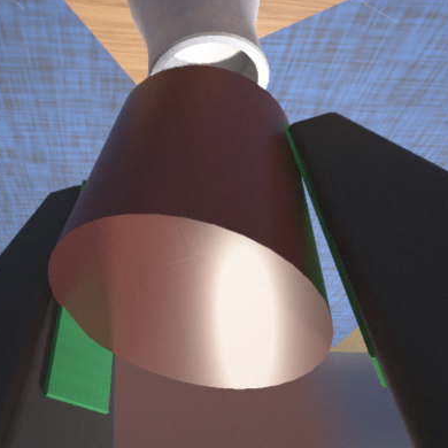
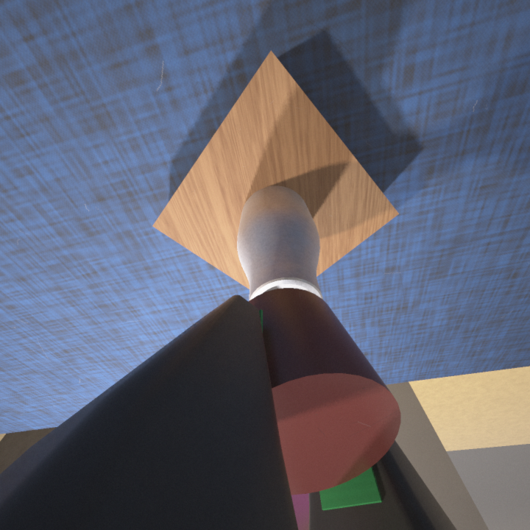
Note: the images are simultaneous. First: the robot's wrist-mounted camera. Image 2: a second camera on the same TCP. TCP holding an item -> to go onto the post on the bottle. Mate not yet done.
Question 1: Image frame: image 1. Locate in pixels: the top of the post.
(208, 83)
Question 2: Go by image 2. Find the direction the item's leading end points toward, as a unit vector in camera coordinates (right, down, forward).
[-0.11, -0.36, 0.93]
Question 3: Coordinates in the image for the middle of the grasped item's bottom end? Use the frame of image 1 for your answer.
(201, 138)
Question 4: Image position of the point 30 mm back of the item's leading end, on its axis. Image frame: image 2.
(313, 439)
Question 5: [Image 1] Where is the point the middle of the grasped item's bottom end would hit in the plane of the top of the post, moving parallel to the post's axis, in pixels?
(195, 88)
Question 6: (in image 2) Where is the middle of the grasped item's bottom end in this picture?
(283, 335)
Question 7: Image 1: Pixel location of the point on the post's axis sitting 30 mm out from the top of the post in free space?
(231, 213)
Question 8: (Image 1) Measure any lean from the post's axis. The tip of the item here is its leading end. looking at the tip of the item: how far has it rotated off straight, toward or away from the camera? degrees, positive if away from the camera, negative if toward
+11.6°
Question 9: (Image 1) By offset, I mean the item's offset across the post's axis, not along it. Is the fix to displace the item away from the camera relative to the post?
No
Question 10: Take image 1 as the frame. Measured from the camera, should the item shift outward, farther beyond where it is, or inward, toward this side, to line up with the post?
Inward
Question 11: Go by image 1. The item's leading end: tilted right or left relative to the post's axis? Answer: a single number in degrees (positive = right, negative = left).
9.8
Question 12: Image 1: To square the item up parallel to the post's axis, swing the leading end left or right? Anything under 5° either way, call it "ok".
Left
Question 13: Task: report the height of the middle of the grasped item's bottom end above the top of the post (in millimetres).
14.2 mm
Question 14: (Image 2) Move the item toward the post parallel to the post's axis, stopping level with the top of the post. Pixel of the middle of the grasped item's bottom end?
(280, 303)
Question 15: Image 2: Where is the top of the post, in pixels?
(286, 307)
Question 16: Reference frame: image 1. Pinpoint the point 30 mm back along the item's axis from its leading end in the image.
(180, 308)
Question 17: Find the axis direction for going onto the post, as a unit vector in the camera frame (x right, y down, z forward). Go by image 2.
[-0.02, -0.58, 0.82]
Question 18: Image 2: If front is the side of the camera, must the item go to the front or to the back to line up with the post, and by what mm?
To the back, 2.7 mm.
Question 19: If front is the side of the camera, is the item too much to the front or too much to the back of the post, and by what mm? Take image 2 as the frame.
Too much to the front, 2.7 mm.
